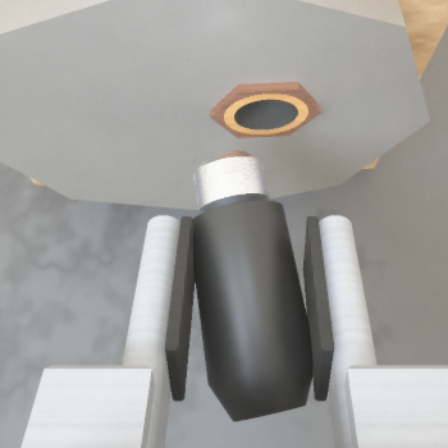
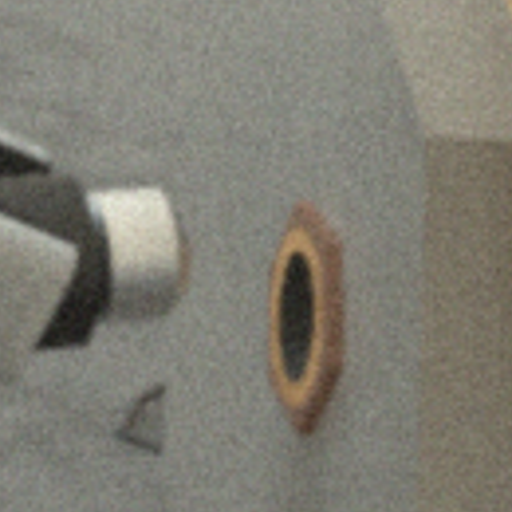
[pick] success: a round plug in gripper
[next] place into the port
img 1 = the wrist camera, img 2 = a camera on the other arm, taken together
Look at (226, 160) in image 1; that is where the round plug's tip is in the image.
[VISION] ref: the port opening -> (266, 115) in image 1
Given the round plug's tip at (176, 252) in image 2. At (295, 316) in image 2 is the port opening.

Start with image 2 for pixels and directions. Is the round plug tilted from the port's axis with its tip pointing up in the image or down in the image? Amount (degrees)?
6.1 degrees up
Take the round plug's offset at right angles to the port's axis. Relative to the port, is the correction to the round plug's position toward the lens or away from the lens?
Toward the lens
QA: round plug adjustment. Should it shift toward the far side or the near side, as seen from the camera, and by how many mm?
Near side, 9.0 mm
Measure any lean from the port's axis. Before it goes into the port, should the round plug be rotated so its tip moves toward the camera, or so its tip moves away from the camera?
It should be rotated so its tip moves toward the camera.
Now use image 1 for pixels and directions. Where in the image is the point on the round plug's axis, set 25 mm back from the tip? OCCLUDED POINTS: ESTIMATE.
(244, 266)
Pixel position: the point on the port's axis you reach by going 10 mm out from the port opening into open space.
(269, 149)
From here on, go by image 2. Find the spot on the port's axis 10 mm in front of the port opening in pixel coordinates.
(221, 314)
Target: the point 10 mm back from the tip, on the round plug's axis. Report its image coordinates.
(103, 258)
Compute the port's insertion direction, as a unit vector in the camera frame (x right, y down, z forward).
[0.98, 0.03, 0.20]
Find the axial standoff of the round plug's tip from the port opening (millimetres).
14.1
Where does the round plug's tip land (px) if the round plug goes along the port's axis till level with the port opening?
(278, 256)
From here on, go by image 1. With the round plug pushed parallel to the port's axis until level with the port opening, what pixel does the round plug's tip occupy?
(224, 110)
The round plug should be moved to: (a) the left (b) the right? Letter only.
b
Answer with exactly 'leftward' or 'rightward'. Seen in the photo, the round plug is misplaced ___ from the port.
leftward
